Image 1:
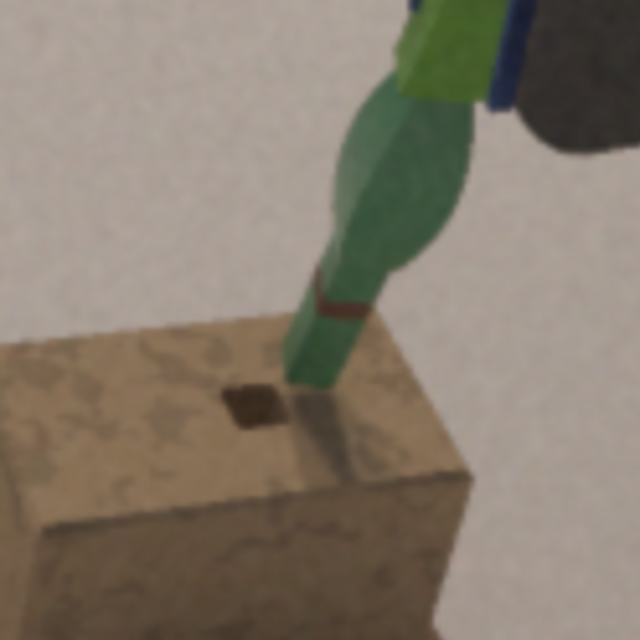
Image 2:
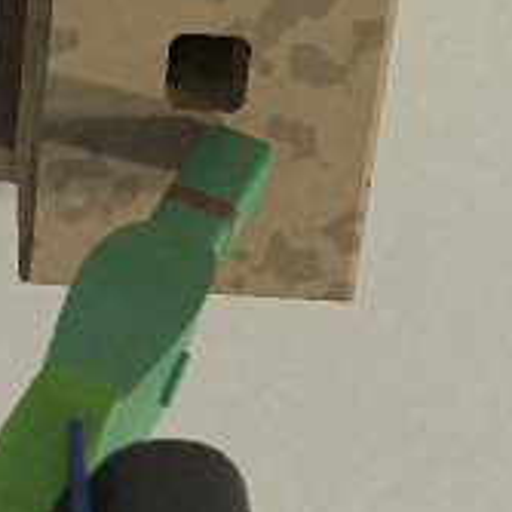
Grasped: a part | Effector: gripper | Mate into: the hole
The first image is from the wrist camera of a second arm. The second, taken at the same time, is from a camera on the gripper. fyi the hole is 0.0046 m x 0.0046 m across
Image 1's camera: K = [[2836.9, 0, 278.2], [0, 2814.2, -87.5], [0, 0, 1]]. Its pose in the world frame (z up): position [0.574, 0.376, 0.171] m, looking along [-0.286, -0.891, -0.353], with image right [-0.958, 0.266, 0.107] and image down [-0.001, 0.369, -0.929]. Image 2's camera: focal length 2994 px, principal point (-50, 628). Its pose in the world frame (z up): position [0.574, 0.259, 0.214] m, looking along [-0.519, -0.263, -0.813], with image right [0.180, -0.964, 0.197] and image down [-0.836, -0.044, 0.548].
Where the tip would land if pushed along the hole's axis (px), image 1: (303, 382)
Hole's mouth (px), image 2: (207, 73)
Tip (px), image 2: (233, 163)
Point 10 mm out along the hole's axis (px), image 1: (280, 302)
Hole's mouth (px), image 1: (255, 406)
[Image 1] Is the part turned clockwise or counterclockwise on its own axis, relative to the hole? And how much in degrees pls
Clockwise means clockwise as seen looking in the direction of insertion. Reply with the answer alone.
Clockwise, 12°
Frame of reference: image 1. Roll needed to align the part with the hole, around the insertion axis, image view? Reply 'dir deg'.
ccw 12
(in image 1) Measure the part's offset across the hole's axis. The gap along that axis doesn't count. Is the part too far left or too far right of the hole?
right
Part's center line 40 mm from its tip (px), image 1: (460, 43)
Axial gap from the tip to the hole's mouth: 0.0017 m
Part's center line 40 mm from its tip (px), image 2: (43, 467)
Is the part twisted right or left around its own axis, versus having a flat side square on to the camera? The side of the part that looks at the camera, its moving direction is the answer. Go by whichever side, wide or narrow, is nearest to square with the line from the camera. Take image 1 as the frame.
Right
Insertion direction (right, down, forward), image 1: [-0.18, 0.84, 0.52]
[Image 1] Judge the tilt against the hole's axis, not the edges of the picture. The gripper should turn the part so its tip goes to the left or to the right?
So the tip goes to the right.
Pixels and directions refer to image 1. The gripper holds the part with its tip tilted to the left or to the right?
The tip is tilted to the left.
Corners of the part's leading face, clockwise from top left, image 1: (279, 340), (331, 343), (336, 390), (284, 387)
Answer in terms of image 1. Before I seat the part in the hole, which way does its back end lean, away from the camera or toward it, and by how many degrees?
Toward the camera, by 16 degrees.
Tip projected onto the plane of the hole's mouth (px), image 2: (231, 151)
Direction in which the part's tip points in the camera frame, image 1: [-0.24, 0.64, 0.73]
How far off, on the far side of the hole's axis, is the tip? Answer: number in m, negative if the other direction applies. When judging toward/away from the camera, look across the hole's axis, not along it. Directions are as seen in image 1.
0.0039
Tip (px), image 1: (308, 365)
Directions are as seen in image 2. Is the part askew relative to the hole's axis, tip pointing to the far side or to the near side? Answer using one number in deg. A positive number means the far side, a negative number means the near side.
7
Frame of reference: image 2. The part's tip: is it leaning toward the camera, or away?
away
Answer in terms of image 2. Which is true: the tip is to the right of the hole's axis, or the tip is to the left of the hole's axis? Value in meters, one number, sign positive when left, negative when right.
-0.0006
